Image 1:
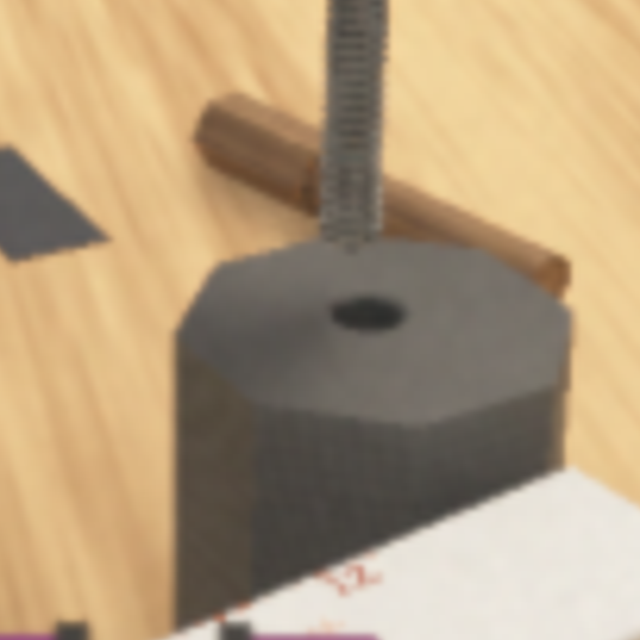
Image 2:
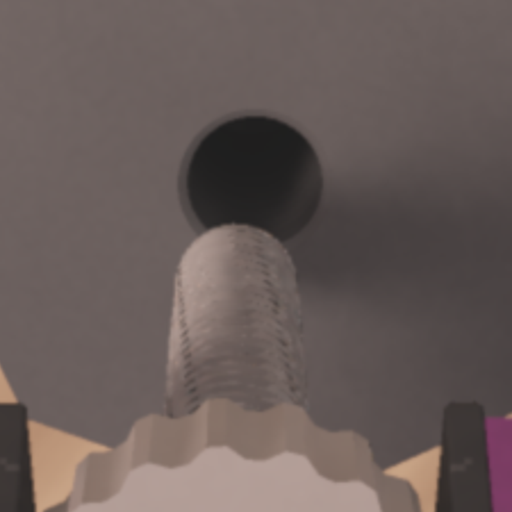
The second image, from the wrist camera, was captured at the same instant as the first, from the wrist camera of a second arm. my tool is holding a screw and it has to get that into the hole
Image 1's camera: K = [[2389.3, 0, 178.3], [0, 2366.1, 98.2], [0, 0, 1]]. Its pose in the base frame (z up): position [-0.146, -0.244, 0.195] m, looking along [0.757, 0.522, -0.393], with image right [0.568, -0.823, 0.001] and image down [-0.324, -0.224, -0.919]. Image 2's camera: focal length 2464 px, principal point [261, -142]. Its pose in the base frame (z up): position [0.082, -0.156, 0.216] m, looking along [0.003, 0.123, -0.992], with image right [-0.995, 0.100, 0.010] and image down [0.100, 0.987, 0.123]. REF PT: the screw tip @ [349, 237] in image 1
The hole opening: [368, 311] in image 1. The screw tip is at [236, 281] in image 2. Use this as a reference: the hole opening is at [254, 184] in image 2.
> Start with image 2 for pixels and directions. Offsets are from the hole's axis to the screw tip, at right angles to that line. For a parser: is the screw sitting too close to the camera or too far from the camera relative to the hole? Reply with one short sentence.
It is too far from the camera.
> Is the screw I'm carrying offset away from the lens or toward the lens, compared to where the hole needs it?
It's offset away from the lens.
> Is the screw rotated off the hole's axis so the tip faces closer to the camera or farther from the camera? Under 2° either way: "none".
none
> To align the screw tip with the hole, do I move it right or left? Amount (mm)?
1.3 mm right
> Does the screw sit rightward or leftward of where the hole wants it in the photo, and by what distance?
Leftward, 1.3 mm
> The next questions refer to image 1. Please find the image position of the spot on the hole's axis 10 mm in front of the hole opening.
[370, 240]
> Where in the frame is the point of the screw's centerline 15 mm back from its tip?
[353, 129]
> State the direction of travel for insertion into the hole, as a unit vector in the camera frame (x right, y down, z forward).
[0.00, 0.92, 0.39]
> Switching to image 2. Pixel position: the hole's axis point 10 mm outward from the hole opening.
[255, 224]
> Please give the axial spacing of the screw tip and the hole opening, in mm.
8.6
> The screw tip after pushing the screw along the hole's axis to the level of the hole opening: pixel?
[236, 244]
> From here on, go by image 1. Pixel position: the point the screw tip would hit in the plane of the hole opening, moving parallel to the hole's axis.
[347, 298]
